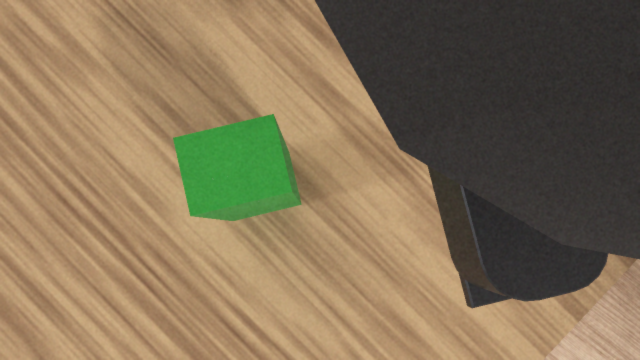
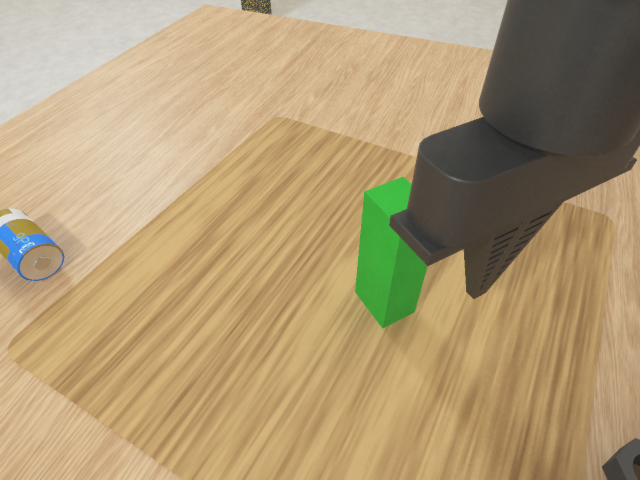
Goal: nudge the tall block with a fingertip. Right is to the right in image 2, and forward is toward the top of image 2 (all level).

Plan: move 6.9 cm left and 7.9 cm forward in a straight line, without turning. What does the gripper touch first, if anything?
The tall block
